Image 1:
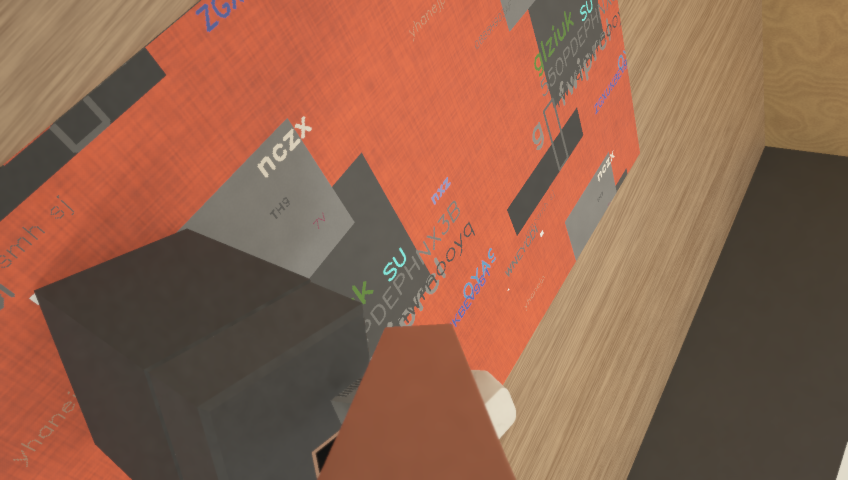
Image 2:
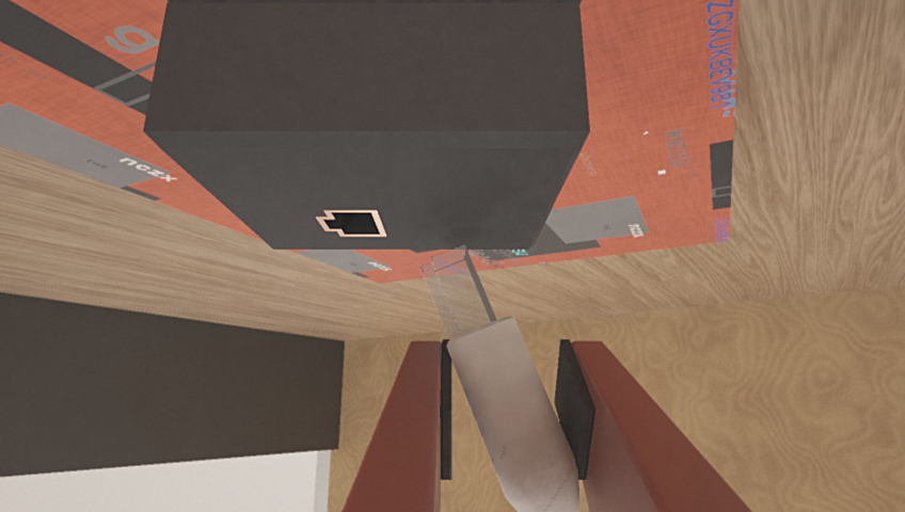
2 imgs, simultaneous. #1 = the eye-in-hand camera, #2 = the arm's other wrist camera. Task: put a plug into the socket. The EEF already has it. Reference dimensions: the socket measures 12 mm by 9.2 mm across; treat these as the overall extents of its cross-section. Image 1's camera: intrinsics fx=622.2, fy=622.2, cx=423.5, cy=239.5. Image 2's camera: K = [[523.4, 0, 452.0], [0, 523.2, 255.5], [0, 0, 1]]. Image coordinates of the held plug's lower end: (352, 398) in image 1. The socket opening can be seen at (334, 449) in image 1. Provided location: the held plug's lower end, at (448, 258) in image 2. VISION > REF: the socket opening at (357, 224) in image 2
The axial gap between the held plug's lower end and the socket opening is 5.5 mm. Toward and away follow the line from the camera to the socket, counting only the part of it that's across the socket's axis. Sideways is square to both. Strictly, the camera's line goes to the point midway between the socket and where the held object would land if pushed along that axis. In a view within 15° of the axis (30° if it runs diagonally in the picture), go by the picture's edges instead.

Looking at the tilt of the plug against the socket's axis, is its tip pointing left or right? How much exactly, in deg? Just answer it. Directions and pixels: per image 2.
Left, 21°

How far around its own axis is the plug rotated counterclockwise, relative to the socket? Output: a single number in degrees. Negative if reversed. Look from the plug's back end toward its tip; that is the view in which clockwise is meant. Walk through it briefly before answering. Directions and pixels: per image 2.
Across its tip, its midline runs from (426, 267) to (470, 250)
Matched to the socket, that would run from (426, 266) to (470, 250)
So it's rolled about 2° counterclockwise
Answer: 2

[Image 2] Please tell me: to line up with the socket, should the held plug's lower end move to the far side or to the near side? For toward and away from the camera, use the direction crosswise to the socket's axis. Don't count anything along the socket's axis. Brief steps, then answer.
Image 2: tip at (448, 258), socket at (357, 224)
Image 1: tip at (352, 398), socket at (334, 449)
Let g be the gap along the axis, d the offset away from image 2's camera, and s the offset to the right in image 2
s ≈ 17.1 mm
In image 2 it looks 5.4 mm out along the axis: 0.94 g + 0.33 d - 0.03 s = 5.4
In image 1 it looks -12.2 mm across the axis (down is positive): -0.79 d - 0.61 s = -12.2
Solving: g = 5.5 mm, d = 2.2 mm
Answer: Near side

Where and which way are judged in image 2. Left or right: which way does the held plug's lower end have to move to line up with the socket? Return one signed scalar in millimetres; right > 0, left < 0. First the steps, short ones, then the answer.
Tip at (448, 258), socket at (357, 224)
Gap along the axis ≈ 5.5 mm
Pushed straight in, it lands at (448, 231)
Its miss has a component of 91.5 px right
Scale that way ≈ 5.36 px/mm
Offset = 91.5 / 5.36 = 17.1 mm
Answer: -17.1

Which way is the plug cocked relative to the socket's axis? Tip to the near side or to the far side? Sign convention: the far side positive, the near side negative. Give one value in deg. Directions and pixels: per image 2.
2
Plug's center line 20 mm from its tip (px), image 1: (405, 404)
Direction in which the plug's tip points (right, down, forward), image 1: [-0.68, 0.11, 0.72]
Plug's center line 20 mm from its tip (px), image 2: (489, 358)
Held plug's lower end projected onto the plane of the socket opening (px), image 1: (337, 390)

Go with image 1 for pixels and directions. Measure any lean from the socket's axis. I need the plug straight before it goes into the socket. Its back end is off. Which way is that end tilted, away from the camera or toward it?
Toward the camera.

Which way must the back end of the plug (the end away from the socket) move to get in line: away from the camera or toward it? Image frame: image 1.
Away from the camera
